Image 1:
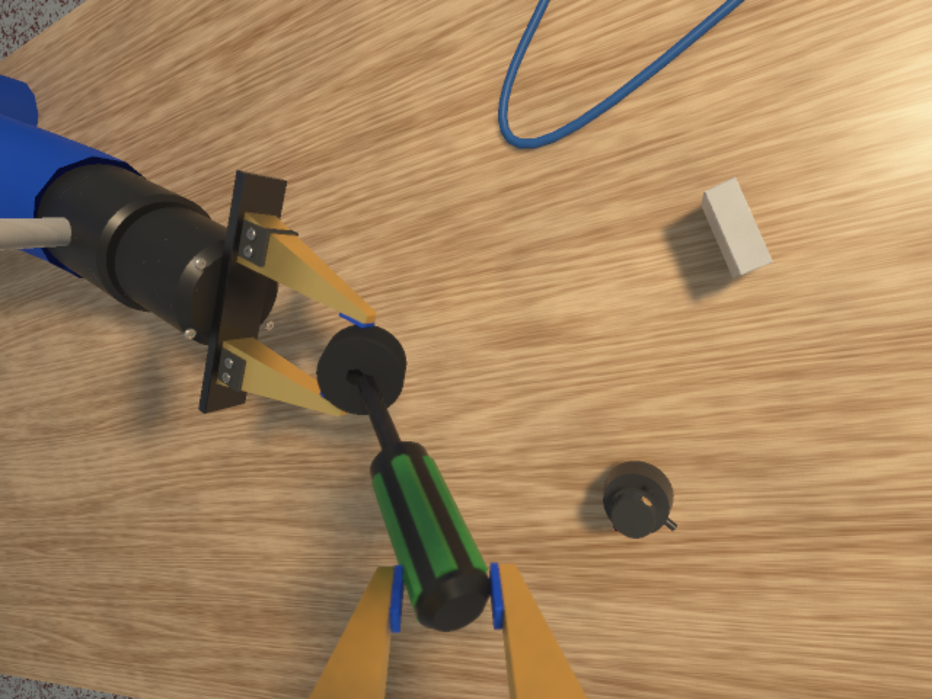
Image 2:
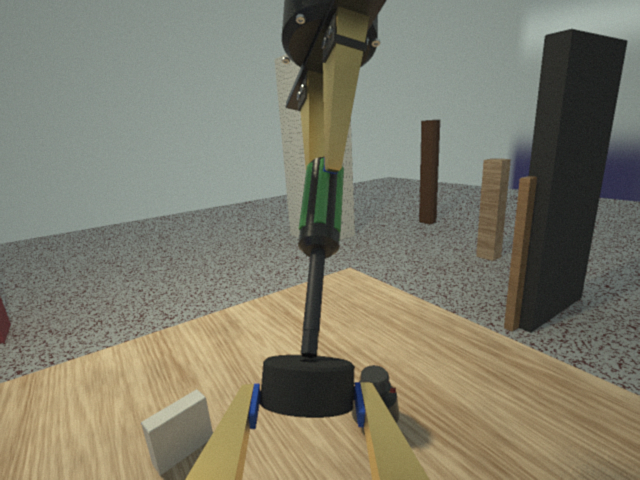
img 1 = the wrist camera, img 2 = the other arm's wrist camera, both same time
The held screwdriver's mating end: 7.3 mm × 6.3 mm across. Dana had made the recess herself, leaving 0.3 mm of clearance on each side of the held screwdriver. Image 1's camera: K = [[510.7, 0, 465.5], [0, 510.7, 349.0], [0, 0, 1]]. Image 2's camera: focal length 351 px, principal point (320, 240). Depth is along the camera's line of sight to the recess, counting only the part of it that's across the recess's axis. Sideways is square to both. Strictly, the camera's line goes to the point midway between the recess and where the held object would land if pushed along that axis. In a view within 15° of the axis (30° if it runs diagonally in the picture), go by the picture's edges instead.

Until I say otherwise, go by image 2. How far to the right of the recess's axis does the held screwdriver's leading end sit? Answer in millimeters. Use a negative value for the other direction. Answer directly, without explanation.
-0.3

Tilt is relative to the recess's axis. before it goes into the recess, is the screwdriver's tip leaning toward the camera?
yes

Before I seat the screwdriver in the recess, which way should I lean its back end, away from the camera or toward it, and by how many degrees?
Toward the camera, by 22 degrees.

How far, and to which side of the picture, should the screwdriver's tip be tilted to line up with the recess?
2° to the right

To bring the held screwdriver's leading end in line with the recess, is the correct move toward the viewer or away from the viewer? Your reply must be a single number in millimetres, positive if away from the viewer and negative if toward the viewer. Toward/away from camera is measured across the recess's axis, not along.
-4.2

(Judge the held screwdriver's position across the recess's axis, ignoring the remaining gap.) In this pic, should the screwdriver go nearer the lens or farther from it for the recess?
Nearer

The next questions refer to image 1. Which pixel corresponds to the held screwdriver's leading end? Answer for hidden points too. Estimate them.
(365, 380)

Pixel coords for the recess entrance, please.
(355, 377)

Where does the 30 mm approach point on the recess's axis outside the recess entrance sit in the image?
(341, 413)

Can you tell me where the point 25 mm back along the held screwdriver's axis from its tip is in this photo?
(379, 416)

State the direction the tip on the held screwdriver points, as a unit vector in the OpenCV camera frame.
[-0.37, -0.49, 0.79]

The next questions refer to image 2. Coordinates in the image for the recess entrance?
(309, 361)

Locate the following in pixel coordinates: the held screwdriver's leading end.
(308, 356)

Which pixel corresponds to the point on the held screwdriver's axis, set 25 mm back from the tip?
(313, 298)

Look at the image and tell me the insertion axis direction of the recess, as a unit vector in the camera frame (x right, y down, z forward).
[-0.05, 0.98, -0.20]

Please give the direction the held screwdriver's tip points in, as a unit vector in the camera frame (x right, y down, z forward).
[-0.07, 0.83, -0.55]

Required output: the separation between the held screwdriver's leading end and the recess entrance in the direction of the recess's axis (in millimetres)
1.3

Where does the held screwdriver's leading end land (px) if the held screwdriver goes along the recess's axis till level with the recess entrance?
(308, 359)

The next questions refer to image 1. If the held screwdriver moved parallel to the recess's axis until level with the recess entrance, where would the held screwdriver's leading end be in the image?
(365, 379)
